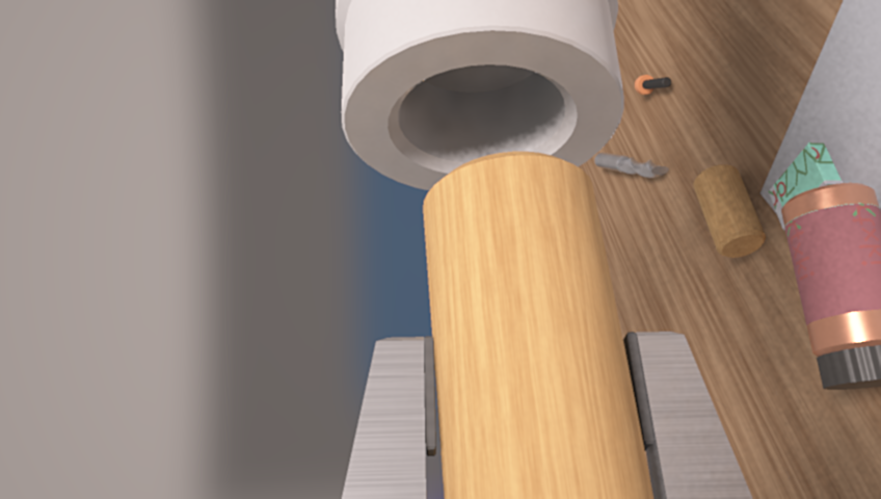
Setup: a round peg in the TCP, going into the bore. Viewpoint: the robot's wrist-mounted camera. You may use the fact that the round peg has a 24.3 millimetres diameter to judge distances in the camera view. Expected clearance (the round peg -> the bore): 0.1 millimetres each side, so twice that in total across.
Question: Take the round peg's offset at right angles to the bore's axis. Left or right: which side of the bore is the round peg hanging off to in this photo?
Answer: right
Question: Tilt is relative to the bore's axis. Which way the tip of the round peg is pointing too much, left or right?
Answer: It points too much to the left.
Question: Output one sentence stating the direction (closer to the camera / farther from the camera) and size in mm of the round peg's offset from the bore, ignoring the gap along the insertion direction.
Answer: The round peg is 3.1 mm farther from the camera.
